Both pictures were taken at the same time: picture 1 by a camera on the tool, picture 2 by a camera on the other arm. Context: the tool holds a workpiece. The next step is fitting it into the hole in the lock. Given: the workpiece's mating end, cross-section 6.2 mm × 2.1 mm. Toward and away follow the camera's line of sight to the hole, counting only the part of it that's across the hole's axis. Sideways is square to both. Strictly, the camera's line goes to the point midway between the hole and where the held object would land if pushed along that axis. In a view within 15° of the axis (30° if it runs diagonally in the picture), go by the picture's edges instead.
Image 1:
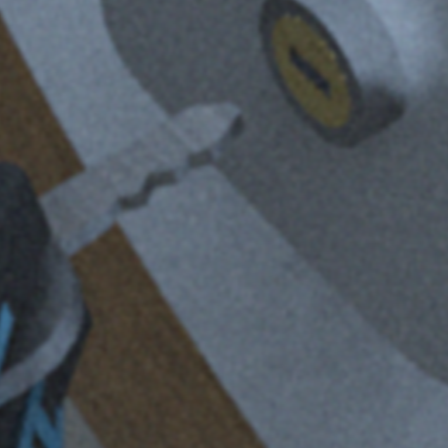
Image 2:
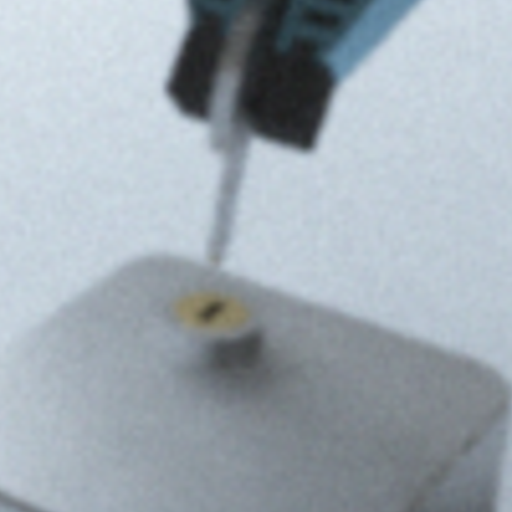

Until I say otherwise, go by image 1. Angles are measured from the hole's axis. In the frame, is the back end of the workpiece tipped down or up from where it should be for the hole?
down

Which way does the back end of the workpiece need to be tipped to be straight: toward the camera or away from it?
The back end needs to be tipped toward the camera.
